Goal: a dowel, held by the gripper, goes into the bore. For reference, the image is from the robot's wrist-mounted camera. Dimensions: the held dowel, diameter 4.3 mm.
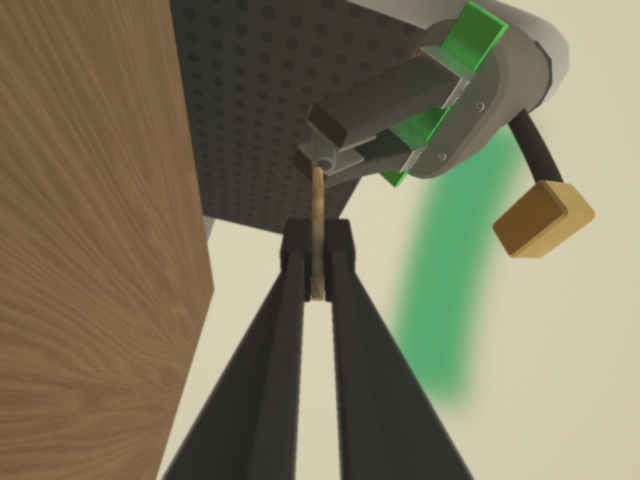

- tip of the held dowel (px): [317, 167]
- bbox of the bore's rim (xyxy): [316, 160, 331, 170]
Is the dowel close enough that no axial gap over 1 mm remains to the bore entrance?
yes
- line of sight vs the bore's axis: 47°
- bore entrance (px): [323, 165]
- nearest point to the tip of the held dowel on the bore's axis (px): [323, 166]
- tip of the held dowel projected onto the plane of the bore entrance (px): [317, 167]
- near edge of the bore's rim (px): [323, 160]
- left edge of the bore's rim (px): [316, 165]
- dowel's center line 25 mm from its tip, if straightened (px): [318, 218]
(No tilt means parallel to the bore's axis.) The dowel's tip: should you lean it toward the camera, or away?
away
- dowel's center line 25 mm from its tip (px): [317, 224]
